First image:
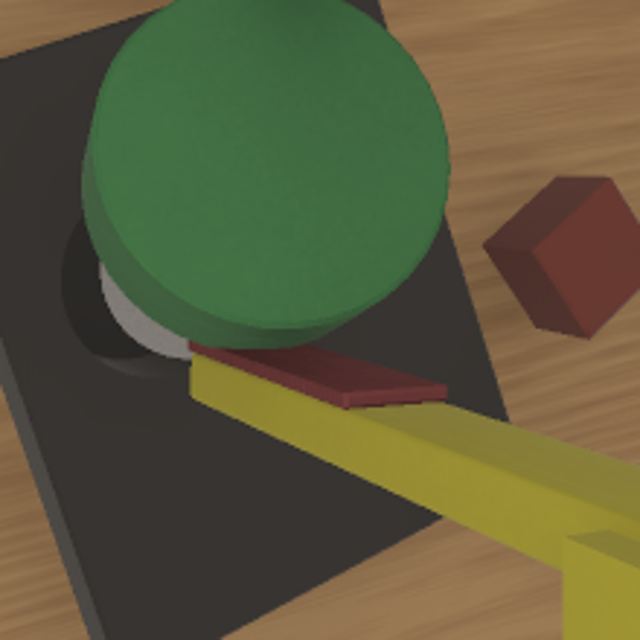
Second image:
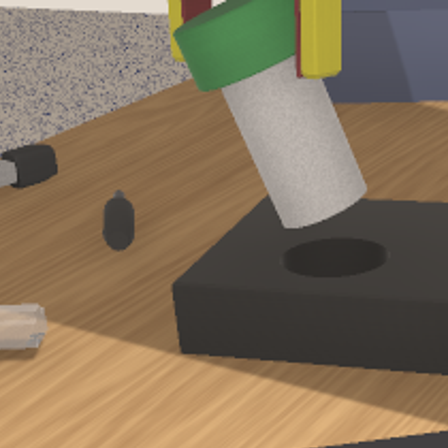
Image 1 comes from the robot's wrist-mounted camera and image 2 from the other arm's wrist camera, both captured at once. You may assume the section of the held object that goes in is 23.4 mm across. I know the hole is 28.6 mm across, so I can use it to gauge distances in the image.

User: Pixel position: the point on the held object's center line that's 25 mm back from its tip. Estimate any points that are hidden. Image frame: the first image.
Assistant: (222, 221)

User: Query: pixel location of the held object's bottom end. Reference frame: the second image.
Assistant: (324, 206)

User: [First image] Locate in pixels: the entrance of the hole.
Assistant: (159, 276)

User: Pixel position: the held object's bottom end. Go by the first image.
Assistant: (188, 269)

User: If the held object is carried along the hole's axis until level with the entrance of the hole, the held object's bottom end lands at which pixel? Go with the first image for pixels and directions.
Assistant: (158, 261)

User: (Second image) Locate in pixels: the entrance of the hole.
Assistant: (334, 256)

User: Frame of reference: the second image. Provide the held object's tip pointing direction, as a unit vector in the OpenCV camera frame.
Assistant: [0.39, 0.80, 0.46]

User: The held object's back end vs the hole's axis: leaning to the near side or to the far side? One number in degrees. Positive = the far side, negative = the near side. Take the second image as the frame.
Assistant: 3.2

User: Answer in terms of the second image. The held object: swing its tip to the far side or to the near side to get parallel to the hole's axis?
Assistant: far side

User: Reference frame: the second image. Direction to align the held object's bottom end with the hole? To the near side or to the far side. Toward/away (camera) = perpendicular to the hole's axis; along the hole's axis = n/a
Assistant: near side

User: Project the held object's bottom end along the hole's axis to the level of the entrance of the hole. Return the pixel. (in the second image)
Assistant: (327, 255)

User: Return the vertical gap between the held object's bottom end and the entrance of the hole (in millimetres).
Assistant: 13.2

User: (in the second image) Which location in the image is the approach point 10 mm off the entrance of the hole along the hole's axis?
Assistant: (332, 219)

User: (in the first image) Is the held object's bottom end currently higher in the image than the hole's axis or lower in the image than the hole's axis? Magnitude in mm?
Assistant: 2.0 mm higher

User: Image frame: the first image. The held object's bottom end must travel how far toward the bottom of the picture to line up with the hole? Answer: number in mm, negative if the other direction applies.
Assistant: 2.0

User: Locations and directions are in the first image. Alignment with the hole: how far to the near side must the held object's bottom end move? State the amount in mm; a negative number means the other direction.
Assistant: -0.7

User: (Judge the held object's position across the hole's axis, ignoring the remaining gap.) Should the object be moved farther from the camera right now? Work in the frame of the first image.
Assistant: Yes
